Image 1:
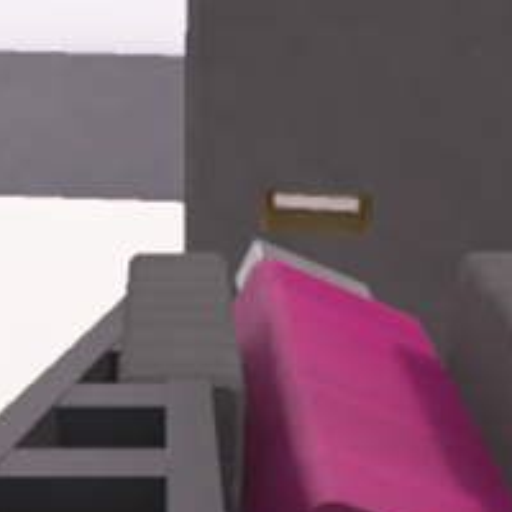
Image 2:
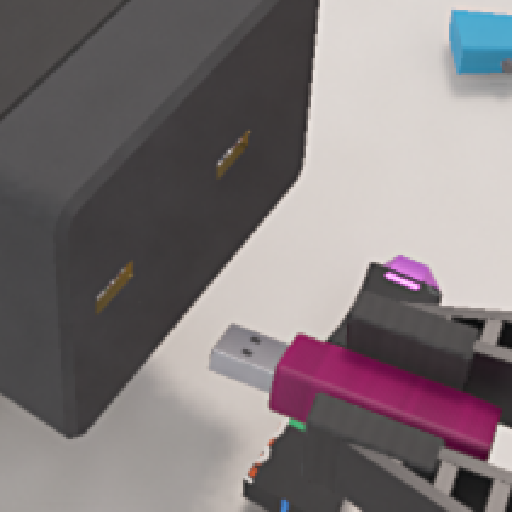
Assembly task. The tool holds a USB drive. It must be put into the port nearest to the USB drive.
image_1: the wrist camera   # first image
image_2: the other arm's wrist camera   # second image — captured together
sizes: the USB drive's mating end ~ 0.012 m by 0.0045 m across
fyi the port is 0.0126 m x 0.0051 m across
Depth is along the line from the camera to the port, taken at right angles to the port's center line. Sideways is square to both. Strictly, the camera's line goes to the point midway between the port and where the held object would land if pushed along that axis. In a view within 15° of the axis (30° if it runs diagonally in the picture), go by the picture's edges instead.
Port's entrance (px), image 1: (315, 212)
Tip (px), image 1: (301, 281)
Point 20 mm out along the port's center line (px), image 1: (302, 276)
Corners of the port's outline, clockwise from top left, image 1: (262, 188), (372, 194), (367, 236), (260, 229)
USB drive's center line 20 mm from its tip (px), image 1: (331, 374)
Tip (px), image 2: (219, 345)
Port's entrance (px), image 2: (114, 287)
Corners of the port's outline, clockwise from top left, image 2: (132, 259), (132, 276), (96, 316), (95, 300)
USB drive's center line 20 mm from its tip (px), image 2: (326, 386)
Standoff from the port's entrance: 23.7 mm
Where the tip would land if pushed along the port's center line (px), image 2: (114, 284)
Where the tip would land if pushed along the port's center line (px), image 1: (316, 205)
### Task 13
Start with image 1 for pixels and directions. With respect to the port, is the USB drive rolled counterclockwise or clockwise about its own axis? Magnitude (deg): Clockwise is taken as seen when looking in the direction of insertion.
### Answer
24 degrees clockwise
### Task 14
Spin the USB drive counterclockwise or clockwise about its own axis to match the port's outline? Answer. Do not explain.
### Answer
Counterclockwise
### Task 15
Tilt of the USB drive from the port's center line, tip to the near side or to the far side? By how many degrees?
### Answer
2 degrees to the far side
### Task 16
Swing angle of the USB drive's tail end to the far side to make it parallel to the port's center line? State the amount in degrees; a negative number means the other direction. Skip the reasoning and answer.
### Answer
2
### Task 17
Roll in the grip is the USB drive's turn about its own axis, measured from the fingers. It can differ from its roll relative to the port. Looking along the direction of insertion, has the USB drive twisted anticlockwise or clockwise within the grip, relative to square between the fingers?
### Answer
clockwise
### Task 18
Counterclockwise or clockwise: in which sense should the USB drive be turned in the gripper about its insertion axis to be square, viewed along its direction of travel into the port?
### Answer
Counterclockwise
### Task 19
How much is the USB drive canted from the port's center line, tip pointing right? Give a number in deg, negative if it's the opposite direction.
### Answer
-11
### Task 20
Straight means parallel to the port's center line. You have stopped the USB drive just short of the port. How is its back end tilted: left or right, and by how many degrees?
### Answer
Right, 11°
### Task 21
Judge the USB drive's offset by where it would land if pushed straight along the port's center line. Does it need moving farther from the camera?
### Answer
Yes.
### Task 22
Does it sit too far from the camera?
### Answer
No.
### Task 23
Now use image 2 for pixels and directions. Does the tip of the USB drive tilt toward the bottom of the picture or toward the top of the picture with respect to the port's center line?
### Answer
Down
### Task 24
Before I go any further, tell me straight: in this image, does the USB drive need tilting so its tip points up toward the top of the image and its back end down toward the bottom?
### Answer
Yes
